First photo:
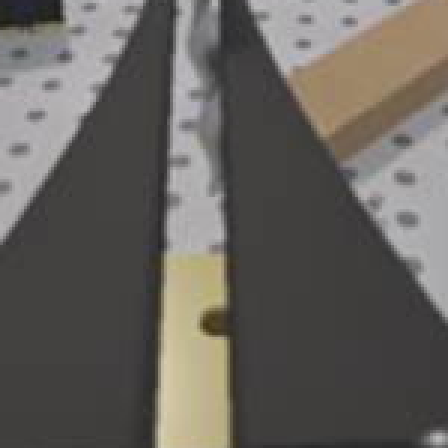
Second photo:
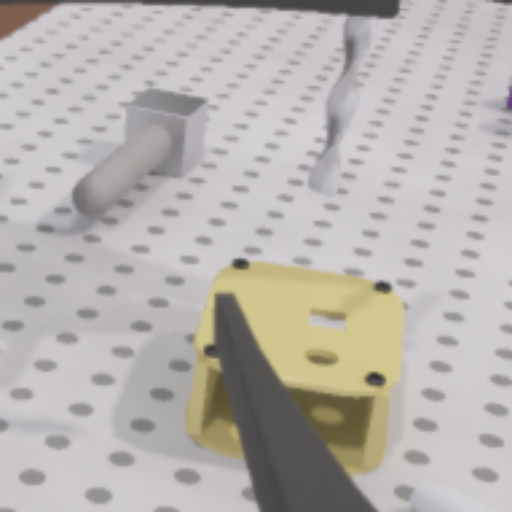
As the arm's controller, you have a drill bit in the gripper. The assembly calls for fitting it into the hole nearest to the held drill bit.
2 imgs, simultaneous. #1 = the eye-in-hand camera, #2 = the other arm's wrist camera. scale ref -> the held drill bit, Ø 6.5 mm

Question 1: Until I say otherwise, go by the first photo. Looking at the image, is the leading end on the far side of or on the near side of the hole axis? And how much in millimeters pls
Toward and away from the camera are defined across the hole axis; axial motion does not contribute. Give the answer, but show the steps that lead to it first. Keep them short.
The first photo: leading end at [219, 185], hole at [218, 321]
The second photo: leading end at [321, 191], hole at [321, 357]
Let g be the gap along the axis, d the offset away from the first photo's camera, and s the offset to the right in the first photo
s ≈ 0.8 mm
In the first photo it looks 21.6 mm out along the axis: 0.65 g + 0.76 d = 21.6
In the second photo it looks 34.8 mm out along the axis: 0.88 g + 0.02 d - 0.47 s = 34.8
Solving: g = 40.1 mm, d = -5.9 mm
=> 5.9 mm to the near side

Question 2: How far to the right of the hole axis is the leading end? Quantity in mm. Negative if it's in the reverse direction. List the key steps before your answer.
Leading end at [219, 185], hole at [218, 321]
Gap along the axis ≈ 40.1 mm
Pushed straight in, it lands at [222, 345]
Its miss has a component of 4.0 px right
Scale that way ≈ 5.11 px/mm
Offset = 4.0 / 5.11 = 0.8 mm
=> 0.8

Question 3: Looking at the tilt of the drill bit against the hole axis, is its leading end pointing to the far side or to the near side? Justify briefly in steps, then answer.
If it were straight, the drill bit would be seen about 48° from end-on
It's seen about 52° from end-on
Its back end leans 52 - 48 = 4° to the far side, so its leading end points to the near side
=> near side
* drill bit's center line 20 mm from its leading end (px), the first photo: [209, 87]
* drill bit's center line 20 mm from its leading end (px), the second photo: [342, 101]
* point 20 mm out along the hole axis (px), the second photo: [334, 278]
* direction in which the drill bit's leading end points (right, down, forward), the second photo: [-0.15, 0.91, 0.39]
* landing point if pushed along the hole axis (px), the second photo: [295, 354]

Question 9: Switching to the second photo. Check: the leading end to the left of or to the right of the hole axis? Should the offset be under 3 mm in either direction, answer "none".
left
